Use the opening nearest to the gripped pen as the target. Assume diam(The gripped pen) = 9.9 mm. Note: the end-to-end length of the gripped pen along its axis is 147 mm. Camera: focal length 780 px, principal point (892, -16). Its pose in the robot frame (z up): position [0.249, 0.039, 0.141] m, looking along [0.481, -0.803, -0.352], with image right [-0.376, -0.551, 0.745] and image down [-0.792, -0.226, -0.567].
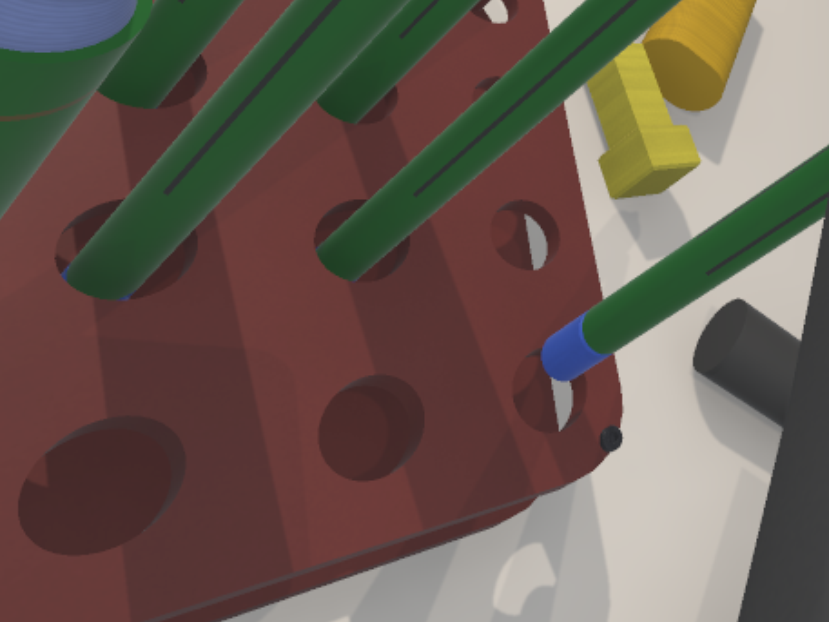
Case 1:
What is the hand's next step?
Shift the gripped pen 4 mm down in the image. Then slide it straight in.

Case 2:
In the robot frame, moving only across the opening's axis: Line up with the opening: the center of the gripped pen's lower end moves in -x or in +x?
-x

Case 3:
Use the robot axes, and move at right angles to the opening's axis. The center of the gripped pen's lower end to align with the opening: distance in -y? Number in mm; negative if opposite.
1

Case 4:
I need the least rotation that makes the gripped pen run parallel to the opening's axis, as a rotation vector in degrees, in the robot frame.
[0, 0, 0]

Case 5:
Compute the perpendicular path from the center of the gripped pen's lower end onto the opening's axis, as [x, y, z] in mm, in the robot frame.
[-3.9, -1.2, 0.0]

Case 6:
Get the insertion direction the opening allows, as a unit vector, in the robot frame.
[0.00, 0.00, -1.00]

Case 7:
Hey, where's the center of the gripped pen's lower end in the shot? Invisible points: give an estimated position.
(560, 358)

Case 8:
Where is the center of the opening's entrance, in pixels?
(551, 388)

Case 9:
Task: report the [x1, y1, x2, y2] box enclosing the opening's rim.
[512, 346, 586, 432]

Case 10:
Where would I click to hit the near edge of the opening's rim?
(517, 411)

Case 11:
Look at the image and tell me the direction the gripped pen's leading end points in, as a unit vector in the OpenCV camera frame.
[-0.75, 0.57, 0.35]

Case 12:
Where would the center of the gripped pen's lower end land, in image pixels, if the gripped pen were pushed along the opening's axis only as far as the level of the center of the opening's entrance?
(542, 370)

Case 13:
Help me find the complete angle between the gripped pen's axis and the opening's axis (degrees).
0°
